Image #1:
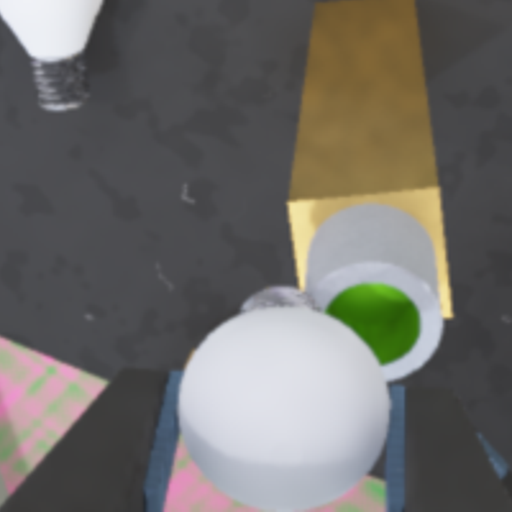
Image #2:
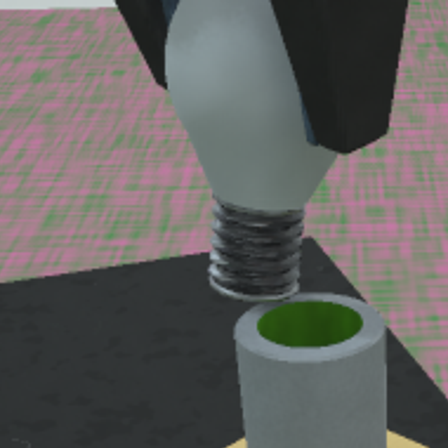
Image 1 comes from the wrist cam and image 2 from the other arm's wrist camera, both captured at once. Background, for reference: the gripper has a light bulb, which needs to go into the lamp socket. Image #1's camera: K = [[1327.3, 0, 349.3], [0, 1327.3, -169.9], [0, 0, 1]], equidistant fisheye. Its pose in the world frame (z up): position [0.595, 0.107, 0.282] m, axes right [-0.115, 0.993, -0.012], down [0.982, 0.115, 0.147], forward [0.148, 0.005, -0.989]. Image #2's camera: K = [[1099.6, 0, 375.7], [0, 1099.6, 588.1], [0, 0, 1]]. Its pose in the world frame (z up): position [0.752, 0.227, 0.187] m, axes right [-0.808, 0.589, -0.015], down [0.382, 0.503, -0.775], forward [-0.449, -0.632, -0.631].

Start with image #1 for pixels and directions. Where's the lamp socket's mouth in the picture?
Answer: [371, 325]

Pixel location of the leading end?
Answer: [281, 325]

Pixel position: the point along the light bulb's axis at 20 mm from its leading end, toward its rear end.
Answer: [283, 386]

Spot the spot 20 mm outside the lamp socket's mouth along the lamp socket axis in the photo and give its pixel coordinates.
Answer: [372, 406]

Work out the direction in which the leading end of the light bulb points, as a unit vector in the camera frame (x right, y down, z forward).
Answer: [-0.06, -0.01, 1.00]

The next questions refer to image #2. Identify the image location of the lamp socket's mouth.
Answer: [310, 323]

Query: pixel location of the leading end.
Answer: [253, 286]

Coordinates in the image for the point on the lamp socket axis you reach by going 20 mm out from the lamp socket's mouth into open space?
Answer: [300, 160]

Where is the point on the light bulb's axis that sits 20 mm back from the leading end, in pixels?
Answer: [265, 127]

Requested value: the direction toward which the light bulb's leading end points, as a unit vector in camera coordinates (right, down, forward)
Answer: [-0.14, 0.79, 0.59]

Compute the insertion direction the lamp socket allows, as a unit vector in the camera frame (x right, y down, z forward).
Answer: [0.02, 0.78, 0.63]

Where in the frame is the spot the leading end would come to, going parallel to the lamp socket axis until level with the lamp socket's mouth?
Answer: [253, 293]

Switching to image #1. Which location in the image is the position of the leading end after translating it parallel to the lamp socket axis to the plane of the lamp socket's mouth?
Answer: [281, 321]

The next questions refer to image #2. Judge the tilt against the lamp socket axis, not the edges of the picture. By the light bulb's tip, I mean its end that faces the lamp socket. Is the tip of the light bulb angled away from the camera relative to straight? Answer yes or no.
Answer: no

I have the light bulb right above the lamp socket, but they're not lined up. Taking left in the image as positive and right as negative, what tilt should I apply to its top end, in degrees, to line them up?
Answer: 9°

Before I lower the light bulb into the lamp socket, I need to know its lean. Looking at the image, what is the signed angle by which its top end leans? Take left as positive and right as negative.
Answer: -9°

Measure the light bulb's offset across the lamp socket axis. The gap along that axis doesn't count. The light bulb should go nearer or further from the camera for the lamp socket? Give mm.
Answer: Nearer, 9.8 mm.

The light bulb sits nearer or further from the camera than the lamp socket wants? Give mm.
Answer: Further, 9.8 mm.

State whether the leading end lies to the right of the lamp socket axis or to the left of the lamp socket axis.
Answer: Left

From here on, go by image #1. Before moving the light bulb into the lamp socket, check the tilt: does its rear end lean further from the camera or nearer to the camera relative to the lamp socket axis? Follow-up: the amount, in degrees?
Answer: Nearer, 8 degrees

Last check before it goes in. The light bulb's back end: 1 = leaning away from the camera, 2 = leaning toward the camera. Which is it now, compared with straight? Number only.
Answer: 2
